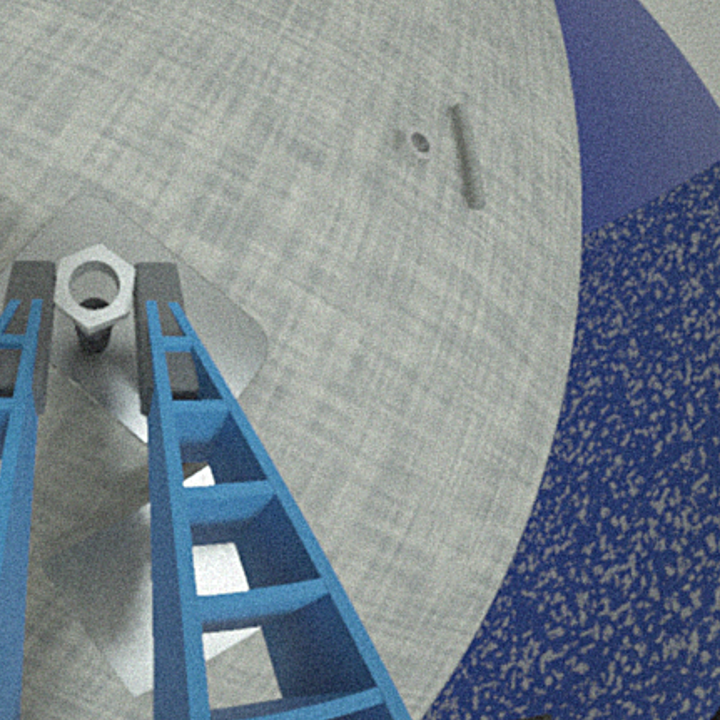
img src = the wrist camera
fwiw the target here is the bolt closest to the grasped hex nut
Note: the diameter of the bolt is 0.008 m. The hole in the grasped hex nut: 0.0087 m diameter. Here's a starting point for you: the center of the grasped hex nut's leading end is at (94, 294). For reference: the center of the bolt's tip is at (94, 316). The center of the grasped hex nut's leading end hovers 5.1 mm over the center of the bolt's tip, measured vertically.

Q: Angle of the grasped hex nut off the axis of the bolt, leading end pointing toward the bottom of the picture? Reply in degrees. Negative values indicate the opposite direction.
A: 0.0
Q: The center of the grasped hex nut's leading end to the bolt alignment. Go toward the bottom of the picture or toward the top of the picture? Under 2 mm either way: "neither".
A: down
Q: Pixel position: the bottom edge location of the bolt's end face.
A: (94, 336)
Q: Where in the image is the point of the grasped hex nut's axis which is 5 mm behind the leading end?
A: (94, 287)
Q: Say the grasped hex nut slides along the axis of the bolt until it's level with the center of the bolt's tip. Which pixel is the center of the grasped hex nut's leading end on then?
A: (94, 300)
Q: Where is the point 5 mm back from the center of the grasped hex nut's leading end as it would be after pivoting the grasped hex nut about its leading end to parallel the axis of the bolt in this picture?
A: (94, 287)
